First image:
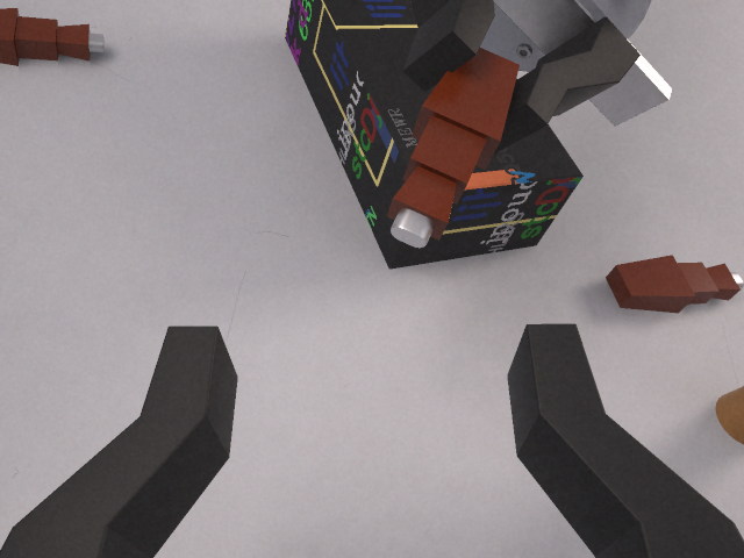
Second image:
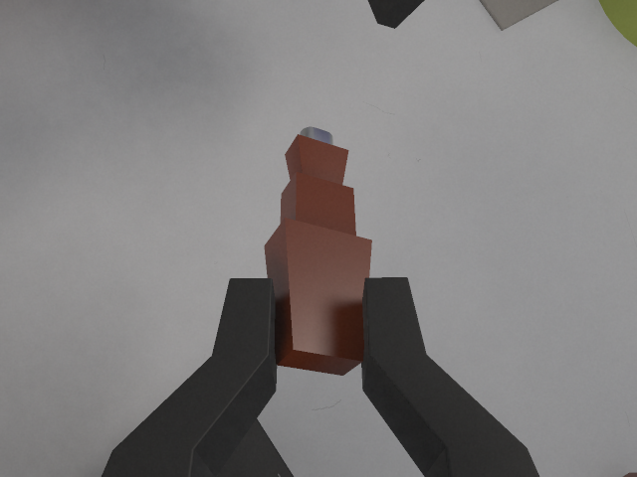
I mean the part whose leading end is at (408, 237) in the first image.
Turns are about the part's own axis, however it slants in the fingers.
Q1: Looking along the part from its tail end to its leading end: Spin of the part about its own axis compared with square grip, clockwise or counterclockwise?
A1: clockwise
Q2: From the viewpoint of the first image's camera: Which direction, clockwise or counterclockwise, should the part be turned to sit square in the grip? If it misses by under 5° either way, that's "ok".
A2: clockwise
